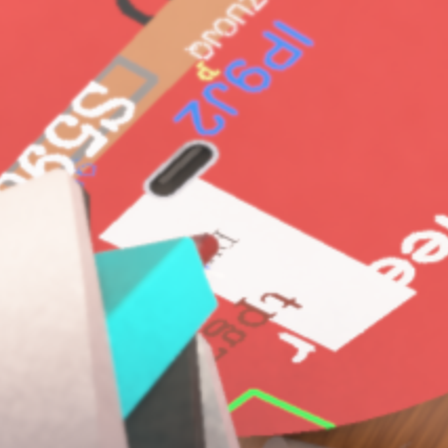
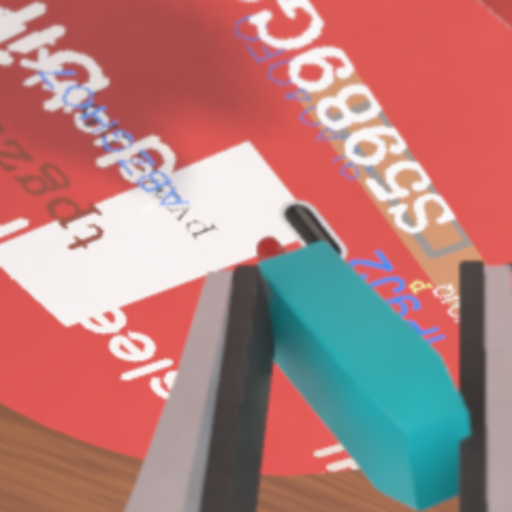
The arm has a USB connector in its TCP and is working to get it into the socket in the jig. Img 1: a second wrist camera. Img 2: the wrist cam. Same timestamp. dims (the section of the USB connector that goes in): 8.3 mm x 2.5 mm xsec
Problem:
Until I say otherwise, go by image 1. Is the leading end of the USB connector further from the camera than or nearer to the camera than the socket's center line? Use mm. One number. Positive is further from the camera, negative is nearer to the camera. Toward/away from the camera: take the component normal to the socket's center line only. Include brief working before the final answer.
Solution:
Image 1: leading end at (184, 247), socket at (180, 170)
Image 2: leading end at (271, 271), socket at (313, 233)
Let g be the gap along the axis, d the offset away from image 1's camera, and s the offset to the right in image 1
s ≈ 0.0 mm
In image 1 it looks 7.8 mm out along the axis: 0.72 g + 0.7 d = 7.8
In image 2 it looks -3.7 mm across the axis (right is positive): -0.97 d - 0.23 s = -3.7
Solving: g = 7.1 mm, d = 3.8 mm
Final answer: 3.8
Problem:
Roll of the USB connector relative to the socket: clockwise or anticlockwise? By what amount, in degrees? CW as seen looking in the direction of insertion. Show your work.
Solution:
Across its leading end, its midline runs from (180, 236) to (189, 259)
Matched to the socket, that would run from (176, 238) to (193, 257)
So it's rolled about 25° clockwise
Final answer: Clockwise, 25°
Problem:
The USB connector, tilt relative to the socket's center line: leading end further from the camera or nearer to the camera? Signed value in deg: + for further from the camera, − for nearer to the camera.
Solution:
23
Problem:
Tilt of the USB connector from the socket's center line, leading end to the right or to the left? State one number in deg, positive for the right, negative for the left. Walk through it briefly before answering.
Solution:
Leading end at (184, 247)
10 mm back along its center line: (141, 292)
If it were straight, that would be at (189, 328)
The difference has a component of 45.3 px to the left
At about 10.58 px/mm, that's 45.3 / 10.58 = 4.3 mm
Its back end leans asin(4.3 / 10) = 25° that way, so its leading end points to the right
Final answer: 25
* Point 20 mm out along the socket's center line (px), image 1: (189, 327)
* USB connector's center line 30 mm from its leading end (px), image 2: (404, 419)
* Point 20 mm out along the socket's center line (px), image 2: (295, 377)
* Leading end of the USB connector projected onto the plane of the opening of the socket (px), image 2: (278, 222)
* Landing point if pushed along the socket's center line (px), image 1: (181, 195)
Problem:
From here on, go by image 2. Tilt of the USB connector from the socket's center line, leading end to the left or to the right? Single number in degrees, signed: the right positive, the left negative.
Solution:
-26
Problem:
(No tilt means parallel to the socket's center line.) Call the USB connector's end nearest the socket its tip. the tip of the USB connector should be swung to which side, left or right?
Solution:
right
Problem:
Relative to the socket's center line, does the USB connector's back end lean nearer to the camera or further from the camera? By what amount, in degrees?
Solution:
Nearer, 23°
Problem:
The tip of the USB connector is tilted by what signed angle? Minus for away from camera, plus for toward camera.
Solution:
-23°
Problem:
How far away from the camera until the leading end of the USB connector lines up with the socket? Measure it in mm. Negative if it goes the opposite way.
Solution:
0.8
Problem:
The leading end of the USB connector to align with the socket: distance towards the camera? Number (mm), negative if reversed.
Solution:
-0.8
